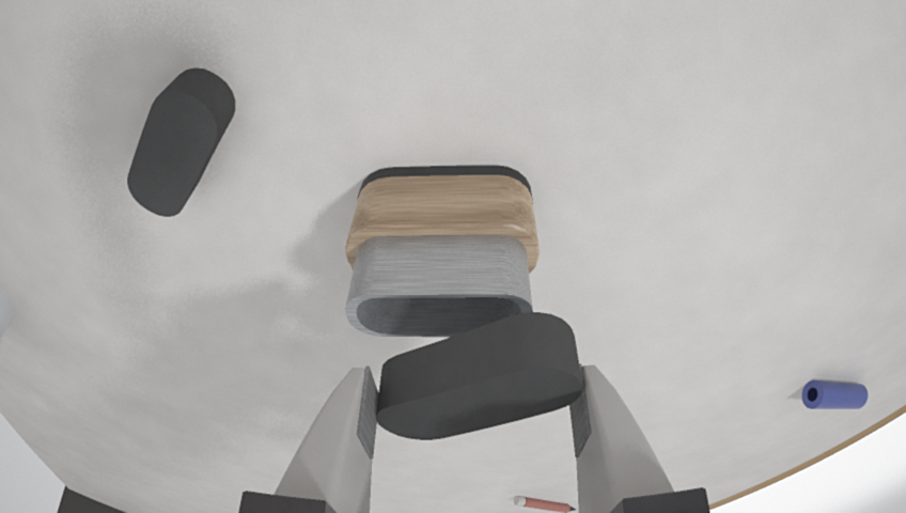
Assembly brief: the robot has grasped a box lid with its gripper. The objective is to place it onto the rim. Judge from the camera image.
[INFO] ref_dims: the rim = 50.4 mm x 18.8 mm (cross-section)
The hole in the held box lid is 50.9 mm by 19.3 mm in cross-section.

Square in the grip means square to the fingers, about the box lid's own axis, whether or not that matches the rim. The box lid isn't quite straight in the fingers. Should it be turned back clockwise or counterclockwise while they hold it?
It should be turned back clockwise, 29.9 degrees.

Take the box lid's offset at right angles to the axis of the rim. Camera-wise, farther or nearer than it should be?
Farther

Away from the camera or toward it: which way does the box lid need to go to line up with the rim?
toward

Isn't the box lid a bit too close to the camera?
No

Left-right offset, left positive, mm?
-9.6 mm

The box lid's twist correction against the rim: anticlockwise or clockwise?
The twist correction is clockwise.

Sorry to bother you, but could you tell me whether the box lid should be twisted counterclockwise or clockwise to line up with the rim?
Clockwise
